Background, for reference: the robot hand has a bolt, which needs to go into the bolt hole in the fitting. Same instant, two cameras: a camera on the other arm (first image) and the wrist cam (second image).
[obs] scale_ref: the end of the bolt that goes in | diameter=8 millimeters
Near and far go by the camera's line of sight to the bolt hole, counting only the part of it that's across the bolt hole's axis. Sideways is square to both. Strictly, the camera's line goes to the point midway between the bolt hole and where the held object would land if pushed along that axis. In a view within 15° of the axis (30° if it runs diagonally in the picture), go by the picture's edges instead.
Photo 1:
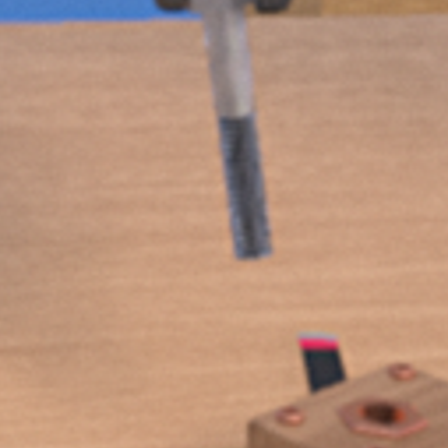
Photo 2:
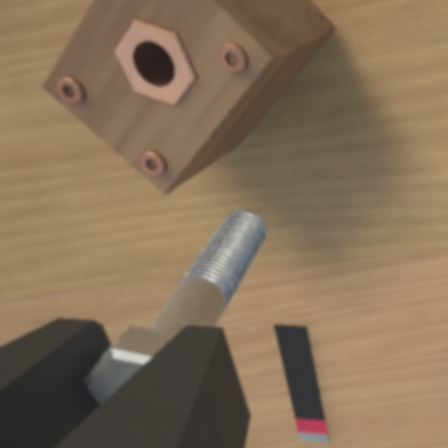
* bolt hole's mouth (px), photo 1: (382, 413)
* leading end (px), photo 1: (254, 255)
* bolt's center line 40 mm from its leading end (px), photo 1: (227, 46)
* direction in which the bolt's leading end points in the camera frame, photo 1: [0.17, 0.88, 0.45]
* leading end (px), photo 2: (246, 227)
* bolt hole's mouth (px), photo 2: (154, 64)
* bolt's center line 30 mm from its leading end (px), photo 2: (196, 305)
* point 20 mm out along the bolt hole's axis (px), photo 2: (92, 87)
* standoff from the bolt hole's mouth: 22 mm
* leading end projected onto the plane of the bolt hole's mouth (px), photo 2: (290, 187)
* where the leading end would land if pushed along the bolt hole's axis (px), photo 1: (246, 357)
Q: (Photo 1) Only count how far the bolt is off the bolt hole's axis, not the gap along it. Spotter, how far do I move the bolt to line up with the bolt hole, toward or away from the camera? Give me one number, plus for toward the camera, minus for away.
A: +21 mm
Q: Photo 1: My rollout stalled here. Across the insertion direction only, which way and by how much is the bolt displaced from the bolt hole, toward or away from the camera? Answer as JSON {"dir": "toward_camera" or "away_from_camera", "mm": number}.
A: {"dir": "away_from_camera", "mm": 21}
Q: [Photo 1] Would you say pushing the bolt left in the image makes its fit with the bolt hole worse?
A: Yes
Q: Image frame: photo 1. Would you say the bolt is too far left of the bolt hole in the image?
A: Yes
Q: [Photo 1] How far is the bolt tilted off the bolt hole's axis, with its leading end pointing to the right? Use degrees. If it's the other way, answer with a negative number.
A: 11
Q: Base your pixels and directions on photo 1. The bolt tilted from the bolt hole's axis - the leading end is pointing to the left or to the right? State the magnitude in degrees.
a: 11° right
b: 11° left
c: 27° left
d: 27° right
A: a
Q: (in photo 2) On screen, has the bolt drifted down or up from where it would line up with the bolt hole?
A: Down
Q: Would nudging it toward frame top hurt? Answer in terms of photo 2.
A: No
